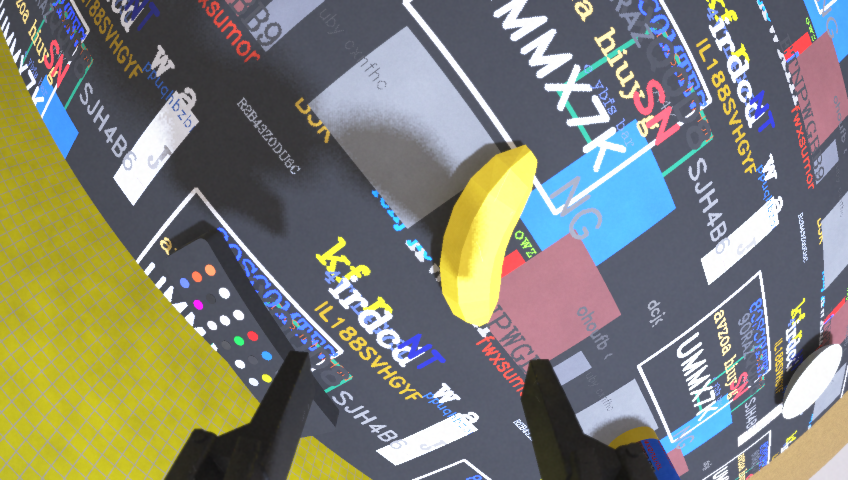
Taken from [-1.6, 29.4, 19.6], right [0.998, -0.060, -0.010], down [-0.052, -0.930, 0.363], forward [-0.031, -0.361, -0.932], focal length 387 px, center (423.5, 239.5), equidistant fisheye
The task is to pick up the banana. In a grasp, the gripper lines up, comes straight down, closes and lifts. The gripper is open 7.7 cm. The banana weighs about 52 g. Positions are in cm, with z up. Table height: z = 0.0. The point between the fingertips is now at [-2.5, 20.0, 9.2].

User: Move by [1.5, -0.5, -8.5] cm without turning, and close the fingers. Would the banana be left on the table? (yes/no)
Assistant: no
